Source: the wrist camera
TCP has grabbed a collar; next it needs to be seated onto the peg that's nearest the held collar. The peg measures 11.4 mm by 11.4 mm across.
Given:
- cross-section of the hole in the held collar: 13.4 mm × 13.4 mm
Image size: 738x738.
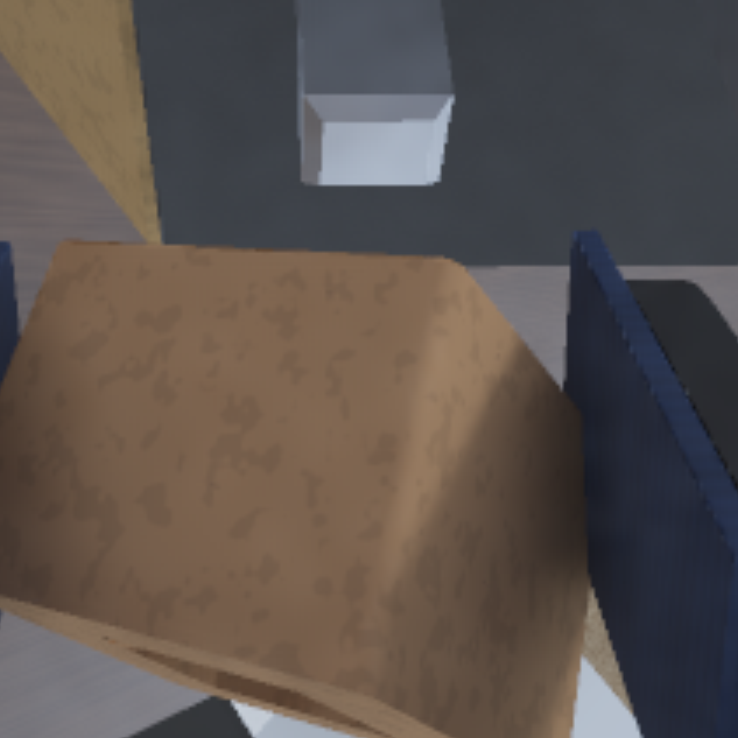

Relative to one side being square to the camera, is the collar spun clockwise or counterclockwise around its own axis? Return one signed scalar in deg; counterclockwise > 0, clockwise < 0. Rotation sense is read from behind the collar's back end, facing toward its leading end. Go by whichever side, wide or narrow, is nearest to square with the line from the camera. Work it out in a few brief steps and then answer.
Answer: Across its leading end, its midline runs from [166, 328] to [546, 364]
Square to the camera, that would run from [133, 285] to [552, 406]
So it's rolled about 31° counterclockwise
Answer: +31
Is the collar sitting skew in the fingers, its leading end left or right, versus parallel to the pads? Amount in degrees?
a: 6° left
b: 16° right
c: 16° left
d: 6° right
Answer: b
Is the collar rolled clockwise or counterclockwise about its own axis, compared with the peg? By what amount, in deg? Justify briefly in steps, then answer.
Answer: Across its leading end, its midline runs from [166, 328] to [546, 364]
Matched to the peg, that would run from [134, 290] to [555, 403]
So it's rolled about 28° counterclockwise
Answer: 28° counterclockwise
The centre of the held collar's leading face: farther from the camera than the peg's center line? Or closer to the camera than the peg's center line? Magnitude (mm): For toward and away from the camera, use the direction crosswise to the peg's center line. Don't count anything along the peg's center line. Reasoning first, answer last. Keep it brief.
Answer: Leading end at [338, 344], peg at [375, 154]
Gap along the axis ≈ 17.9 mm
Pushed straight on, it lands at [327, 131]
Its miss has a component of 26.5 px closer to the camera
Scale that way ≈ 7.76 px/mm
Offset = 26.5 / 7.76 = 3.4 mm
Answer: 3.4 mm closer
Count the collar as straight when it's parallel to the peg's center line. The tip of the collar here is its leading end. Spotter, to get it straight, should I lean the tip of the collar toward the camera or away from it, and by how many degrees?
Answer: Away from the camera, 9°
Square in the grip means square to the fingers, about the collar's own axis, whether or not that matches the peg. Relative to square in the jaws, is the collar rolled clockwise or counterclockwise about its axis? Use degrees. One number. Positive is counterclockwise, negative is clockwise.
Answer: +28
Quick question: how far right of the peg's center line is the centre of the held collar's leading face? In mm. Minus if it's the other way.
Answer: -3.5
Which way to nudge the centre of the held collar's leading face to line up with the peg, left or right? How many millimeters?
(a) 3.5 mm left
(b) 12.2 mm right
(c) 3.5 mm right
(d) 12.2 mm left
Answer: c
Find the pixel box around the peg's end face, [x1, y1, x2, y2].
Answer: [320, 121, 434, 186]
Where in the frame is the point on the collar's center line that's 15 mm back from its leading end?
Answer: [277, 582]
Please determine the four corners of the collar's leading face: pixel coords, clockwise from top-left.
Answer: [50, 236], [459, 255], [613, 448], [259, 402]
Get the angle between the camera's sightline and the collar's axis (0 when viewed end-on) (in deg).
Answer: 72
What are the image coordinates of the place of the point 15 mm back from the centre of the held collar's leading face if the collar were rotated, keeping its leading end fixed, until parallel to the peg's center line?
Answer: [349, 581]
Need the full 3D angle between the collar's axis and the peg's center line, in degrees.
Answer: 19
